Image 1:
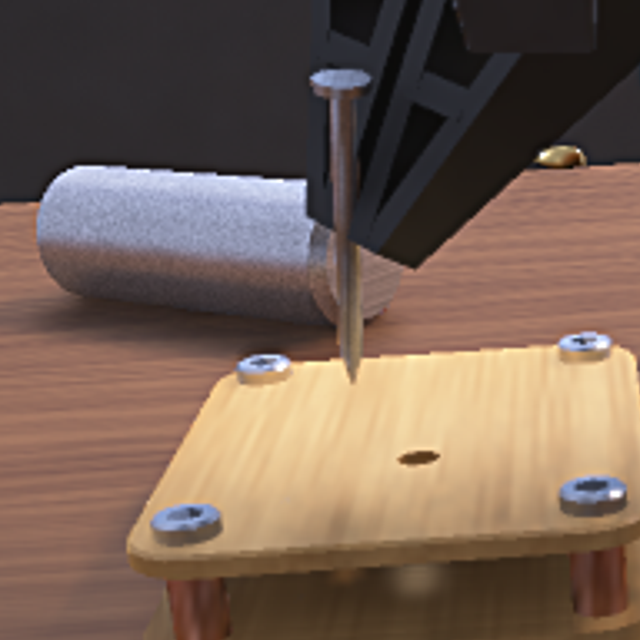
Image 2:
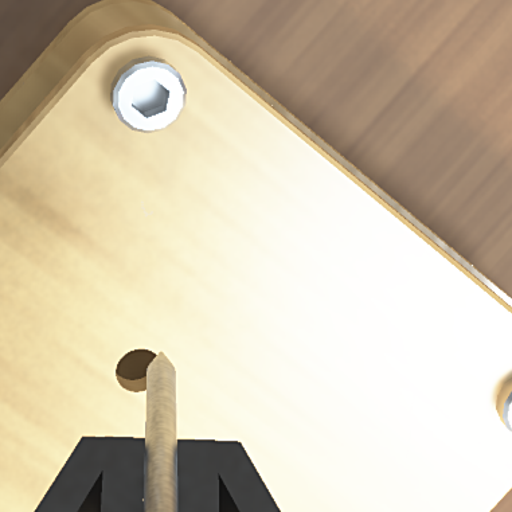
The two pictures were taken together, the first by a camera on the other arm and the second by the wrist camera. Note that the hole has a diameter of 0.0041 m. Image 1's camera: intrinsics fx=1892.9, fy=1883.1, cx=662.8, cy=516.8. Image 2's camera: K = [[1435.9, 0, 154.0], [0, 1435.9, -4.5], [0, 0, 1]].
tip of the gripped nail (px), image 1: (352, 383)
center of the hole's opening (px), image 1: (418, 458)
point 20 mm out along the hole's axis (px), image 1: (396, 252)
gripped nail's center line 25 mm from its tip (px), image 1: (343, 120)
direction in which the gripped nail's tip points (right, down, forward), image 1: [-0.05, 0.86, 0.51]
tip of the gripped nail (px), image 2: (161, 353)
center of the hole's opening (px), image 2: (139, 370)
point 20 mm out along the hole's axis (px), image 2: (188, 506)
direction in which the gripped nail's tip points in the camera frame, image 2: [0.01, -0.20, 0.98]
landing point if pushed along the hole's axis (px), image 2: (140, 302)
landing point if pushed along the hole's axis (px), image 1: (363, 476)
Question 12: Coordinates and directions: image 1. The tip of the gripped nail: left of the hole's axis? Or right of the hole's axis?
left
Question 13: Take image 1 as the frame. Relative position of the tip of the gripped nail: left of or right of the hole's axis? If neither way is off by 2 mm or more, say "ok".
left
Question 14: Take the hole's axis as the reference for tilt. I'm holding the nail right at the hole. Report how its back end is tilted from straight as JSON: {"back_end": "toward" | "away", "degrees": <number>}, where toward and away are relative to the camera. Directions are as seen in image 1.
{"back_end": "toward", "degrees": 10.7}
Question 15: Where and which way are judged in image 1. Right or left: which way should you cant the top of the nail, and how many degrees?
Left, 4.3 degrees
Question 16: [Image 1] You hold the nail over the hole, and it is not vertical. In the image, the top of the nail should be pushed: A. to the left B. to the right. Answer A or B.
A
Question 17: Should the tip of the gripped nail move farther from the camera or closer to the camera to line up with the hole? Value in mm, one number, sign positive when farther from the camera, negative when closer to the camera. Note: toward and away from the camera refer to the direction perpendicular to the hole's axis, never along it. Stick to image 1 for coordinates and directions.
3.5
